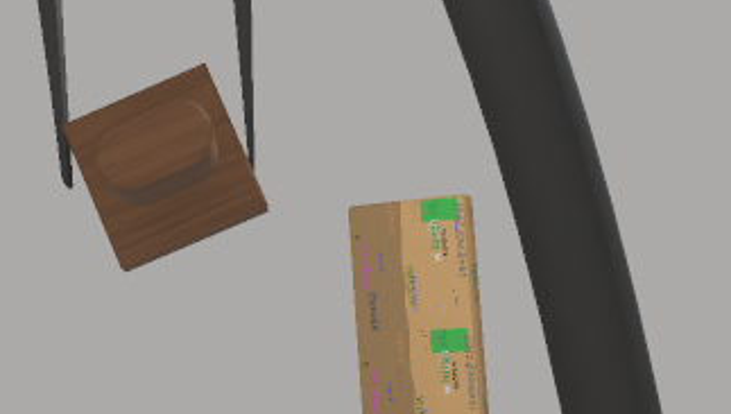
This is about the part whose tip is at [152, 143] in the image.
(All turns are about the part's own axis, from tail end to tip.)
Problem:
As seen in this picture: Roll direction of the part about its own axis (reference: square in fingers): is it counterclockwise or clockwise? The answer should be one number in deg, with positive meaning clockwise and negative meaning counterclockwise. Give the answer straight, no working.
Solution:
-18
